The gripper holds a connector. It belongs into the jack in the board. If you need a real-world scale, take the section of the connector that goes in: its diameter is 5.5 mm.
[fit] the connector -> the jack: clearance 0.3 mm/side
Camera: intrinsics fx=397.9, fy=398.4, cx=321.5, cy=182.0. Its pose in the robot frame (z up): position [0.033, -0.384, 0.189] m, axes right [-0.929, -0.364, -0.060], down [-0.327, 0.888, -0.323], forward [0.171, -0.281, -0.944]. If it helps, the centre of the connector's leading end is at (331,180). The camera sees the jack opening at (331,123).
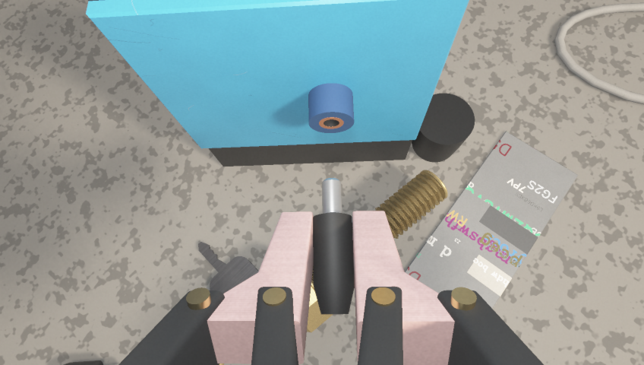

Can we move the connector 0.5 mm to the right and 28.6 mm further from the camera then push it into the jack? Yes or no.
Yes. It's already straight, so go ahead.
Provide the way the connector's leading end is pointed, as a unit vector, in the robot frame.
[0.38, -0.92, 0.00]
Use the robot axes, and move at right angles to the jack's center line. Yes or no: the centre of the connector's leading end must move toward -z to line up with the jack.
Yes
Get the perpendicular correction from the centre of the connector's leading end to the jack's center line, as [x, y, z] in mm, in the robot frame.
[0.2, 0.1, -28.6]
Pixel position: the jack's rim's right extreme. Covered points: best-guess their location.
(339,122)
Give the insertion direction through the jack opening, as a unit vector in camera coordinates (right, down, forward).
[-0.02, -0.95, 0.32]
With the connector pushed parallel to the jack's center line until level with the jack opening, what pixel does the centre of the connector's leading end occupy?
(328,80)
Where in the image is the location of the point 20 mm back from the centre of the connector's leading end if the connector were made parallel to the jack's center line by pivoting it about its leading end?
(333,250)
